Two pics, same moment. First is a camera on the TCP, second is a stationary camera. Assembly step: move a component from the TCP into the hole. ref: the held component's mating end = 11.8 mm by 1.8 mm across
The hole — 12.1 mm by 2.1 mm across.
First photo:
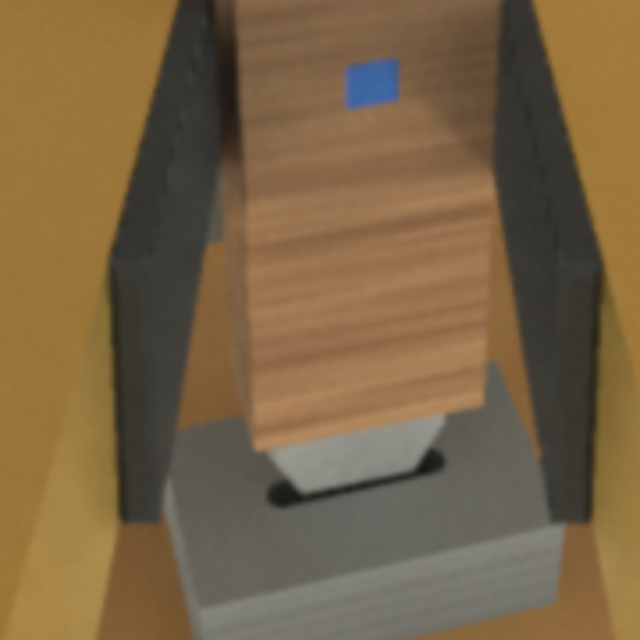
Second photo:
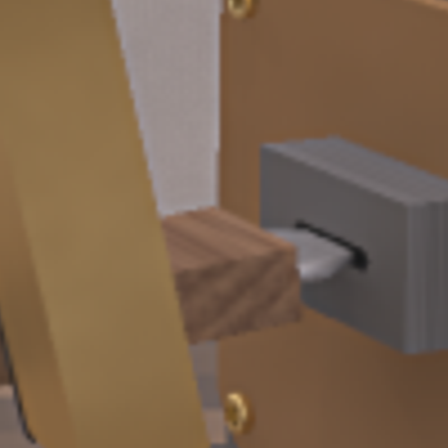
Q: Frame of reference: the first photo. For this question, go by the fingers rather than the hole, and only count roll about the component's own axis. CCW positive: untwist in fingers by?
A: -15°

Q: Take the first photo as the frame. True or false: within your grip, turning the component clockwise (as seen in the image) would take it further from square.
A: False

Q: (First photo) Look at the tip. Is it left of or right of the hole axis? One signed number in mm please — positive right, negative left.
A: 0.0

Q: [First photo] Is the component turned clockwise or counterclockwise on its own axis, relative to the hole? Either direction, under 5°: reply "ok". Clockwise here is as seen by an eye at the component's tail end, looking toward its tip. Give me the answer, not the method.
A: ok
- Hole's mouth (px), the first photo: (356, 477)
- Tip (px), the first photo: (356, 474)
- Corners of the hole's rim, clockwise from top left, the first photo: (264, 484), (438, 445), (448, 471), (272, 511)
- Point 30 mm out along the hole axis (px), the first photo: (356, 146)
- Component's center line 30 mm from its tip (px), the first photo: (355, 108)
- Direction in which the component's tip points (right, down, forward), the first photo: [0.00, 0.84, 0.55]
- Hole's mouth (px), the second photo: (330, 245)
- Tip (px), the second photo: (328, 246)
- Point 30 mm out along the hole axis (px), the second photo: (52, 277)
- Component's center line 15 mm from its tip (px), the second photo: (190, 276)
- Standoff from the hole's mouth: 0.2 mm
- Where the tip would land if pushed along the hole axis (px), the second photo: (330, 246)
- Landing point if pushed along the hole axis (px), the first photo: (356, 476)

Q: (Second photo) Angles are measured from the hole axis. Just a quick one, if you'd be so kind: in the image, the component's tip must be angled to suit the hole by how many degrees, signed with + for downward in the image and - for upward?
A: +5°
